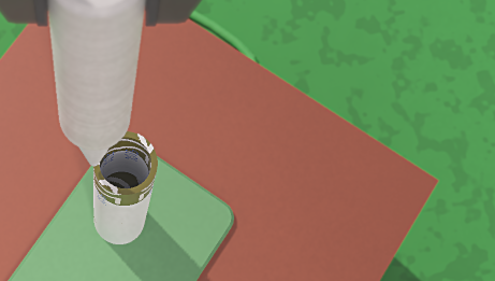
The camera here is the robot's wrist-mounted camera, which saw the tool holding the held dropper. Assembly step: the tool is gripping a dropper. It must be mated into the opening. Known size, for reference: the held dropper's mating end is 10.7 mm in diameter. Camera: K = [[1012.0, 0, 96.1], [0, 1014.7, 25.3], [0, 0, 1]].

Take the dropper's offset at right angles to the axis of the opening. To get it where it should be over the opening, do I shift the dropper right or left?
right

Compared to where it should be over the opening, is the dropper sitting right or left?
left

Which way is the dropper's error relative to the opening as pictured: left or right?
Left
